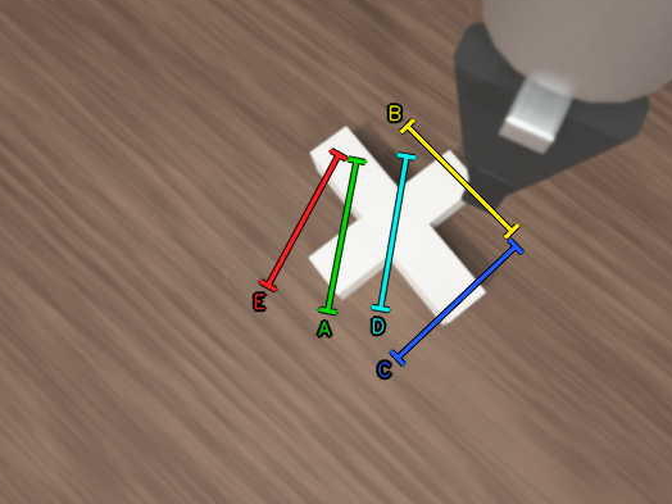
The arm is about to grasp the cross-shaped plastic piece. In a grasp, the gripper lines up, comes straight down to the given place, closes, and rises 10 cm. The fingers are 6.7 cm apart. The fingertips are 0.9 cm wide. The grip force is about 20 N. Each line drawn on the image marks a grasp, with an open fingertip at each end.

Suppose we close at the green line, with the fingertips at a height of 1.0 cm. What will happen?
A finger hits the cross-shaped plastic piece on the way in.
